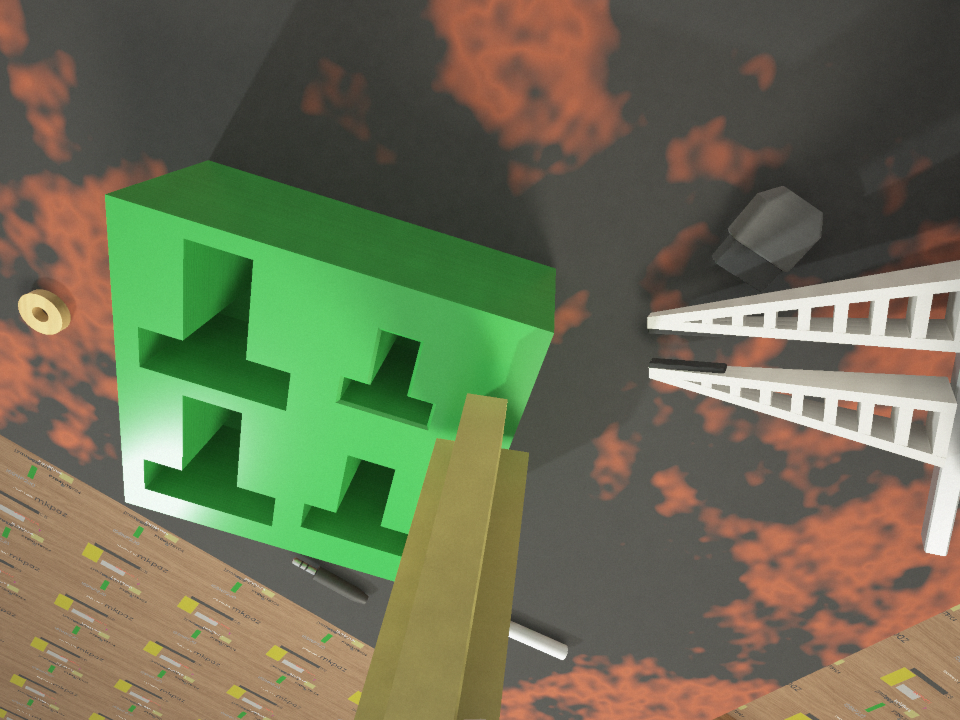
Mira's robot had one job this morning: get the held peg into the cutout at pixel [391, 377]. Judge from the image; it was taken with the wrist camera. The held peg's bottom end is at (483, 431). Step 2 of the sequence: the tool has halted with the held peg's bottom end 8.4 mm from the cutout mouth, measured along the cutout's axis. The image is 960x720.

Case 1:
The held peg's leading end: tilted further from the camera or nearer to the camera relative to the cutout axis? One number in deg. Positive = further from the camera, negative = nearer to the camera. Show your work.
If it were straight, the held peg would be seen about 37° from end-on
It's seen about 46° from end-on
Its back end leans 46 - 37 = 9° further from the camera, so its leading end points nearer to the camera
So: -9
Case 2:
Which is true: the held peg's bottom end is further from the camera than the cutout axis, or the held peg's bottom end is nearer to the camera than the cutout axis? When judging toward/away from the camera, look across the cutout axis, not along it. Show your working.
Leading end at (483, 431), cutout at (391, 377)
Gap along the axis ≈ 8.4 mm
Pushed straight in, it lands at (487, 416)
Its miss has a component of 5.4 px further from the camera
Scale that way ≈ 2.61 px/mm
Offset = 5.4 / 2.61 = 2.1 mm
So: Further
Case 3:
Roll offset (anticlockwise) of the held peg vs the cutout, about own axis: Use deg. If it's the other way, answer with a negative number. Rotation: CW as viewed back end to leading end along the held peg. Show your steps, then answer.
Across its leading end, its midline runs from (436, 424) to (531, 439)
Matched to the cutout, that would run from (437, 418) to (529, 445)
So it's rolled about 11° anticlockwise
So: 11
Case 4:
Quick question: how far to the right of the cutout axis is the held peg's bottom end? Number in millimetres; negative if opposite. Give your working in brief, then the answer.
Leading end at (483, 431), cutout at (391, 377)
Gap along the axis ≈ 8.4 mm
Pushed straight in, it lands at (487, 416)
Its miss has a component of 103.2 px to the right
Scale that way ≈ 3.17 px/mm
Offset = 103.2 / 3.17 = 32.6 mm
So: 32.6
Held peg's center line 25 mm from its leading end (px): (470, 497)
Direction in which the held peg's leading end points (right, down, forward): [0.15, -0.61, 0.78]
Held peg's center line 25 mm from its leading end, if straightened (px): (472, 487)
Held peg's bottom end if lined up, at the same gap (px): (383, 391)
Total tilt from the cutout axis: 9 degrees
